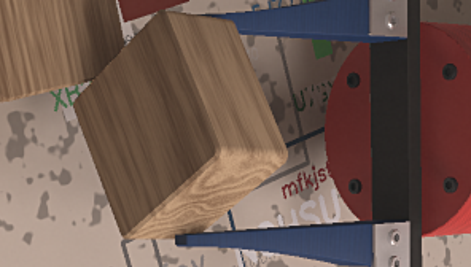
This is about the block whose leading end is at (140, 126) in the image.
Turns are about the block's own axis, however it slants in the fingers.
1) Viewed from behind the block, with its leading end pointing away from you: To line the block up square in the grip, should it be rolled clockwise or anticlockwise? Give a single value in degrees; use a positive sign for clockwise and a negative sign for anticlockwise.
-31

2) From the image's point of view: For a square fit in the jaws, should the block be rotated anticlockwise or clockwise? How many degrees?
Clockwise, 31°

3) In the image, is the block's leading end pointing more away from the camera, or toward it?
Toward

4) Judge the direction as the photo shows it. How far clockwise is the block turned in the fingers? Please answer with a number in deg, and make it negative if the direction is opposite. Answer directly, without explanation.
-31

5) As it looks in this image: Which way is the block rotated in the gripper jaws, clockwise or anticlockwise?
Anticlockwise
